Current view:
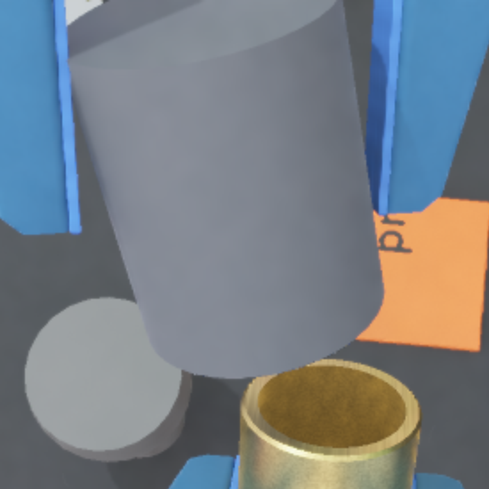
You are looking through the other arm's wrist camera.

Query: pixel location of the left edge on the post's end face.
(245,397)
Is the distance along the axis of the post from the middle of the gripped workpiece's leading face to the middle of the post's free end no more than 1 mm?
No
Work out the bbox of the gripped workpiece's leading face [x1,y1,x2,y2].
[148, 246, 383, 380]
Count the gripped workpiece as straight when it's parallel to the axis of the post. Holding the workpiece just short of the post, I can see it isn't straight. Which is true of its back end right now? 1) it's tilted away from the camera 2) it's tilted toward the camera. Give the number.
2
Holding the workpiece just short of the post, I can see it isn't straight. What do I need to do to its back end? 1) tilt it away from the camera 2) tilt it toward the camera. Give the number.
1
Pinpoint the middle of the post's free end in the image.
(332,404)
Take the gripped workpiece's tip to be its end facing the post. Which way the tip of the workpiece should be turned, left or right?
It should be turned to the left.
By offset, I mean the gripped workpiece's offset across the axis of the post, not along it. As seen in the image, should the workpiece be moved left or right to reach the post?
Right
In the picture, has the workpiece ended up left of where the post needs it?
Yes
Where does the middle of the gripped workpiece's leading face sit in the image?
(265,307)
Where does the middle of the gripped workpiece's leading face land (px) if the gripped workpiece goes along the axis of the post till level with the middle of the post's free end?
(261,399)
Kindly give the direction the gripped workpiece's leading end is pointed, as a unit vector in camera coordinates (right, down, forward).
[0.16, 0.77, 0.61]
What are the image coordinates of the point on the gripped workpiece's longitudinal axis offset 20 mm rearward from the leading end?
(224,126)
